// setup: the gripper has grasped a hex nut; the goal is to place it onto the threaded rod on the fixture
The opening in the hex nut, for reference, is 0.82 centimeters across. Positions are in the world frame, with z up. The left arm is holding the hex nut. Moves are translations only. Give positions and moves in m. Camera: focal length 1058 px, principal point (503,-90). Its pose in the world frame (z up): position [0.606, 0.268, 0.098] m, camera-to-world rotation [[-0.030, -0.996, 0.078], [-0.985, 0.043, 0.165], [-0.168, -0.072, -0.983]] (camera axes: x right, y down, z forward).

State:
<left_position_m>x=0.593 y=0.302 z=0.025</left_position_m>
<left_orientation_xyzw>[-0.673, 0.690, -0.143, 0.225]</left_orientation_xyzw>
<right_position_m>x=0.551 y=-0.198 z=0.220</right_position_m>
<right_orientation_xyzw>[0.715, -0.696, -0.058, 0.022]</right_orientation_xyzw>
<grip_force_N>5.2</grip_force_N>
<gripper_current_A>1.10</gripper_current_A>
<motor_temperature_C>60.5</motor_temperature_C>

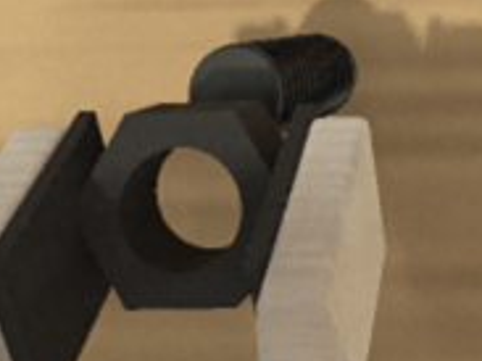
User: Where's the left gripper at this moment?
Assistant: x=0.593 y=0.302 z=0.025
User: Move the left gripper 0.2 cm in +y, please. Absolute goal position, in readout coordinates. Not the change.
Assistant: x=0.593 y=0.304 z=0.025
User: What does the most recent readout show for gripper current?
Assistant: 1.10 A
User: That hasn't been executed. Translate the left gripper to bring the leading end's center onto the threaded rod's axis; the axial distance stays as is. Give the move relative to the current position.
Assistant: x=0.006 y=0.000 z=0.000
